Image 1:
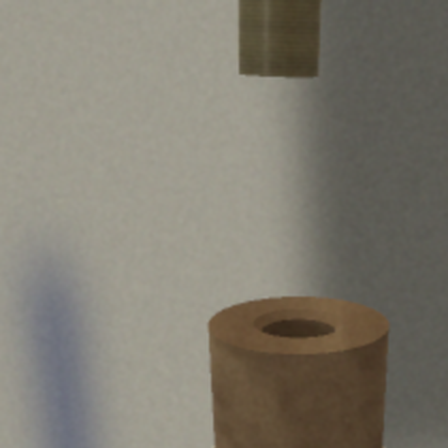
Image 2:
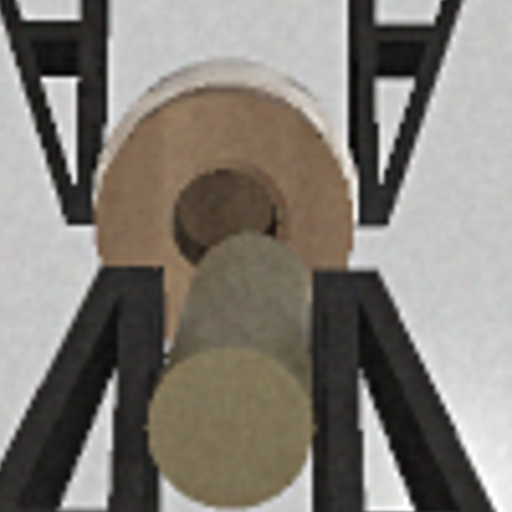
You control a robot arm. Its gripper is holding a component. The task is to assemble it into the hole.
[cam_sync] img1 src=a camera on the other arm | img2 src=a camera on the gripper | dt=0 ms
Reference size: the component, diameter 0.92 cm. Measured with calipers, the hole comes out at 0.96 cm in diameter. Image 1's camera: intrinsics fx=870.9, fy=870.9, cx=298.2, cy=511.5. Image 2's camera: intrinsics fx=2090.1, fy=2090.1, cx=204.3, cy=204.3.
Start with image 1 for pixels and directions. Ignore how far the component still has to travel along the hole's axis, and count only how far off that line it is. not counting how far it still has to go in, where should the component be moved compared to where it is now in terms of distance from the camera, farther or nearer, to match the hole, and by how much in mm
nearer, 2 mm
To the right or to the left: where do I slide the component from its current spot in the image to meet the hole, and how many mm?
To the right, 2 mm
